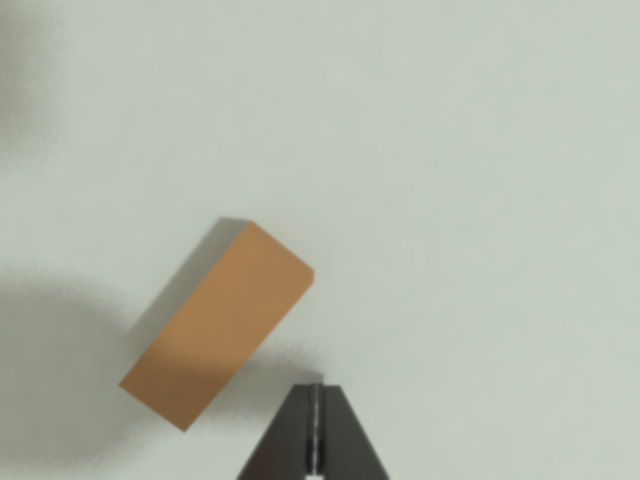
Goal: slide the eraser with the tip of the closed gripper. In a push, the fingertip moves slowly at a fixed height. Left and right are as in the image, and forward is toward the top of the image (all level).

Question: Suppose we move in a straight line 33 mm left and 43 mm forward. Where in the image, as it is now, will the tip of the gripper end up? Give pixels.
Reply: [198, 257]

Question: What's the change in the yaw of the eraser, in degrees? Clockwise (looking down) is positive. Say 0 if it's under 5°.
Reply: -48
